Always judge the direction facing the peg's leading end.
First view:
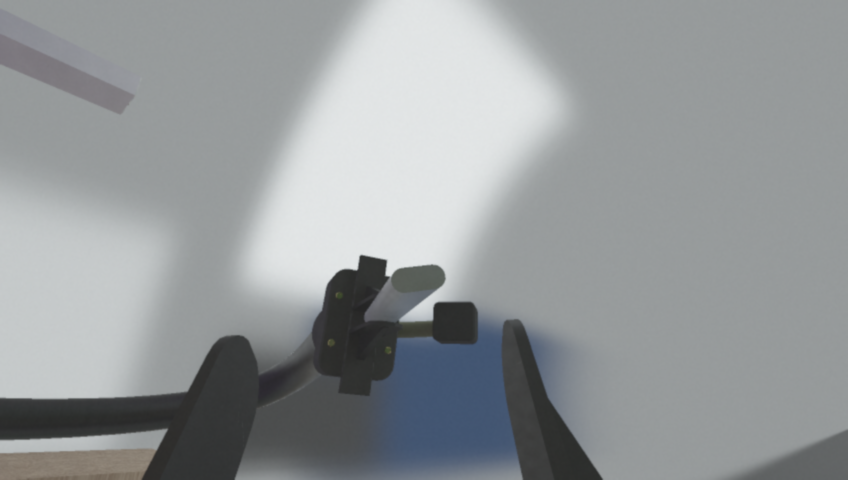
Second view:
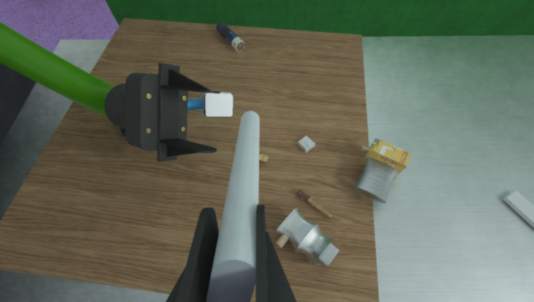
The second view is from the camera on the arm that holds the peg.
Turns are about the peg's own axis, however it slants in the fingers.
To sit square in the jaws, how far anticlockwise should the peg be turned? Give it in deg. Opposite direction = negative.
-16
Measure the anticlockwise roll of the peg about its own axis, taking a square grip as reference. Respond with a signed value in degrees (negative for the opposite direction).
+16
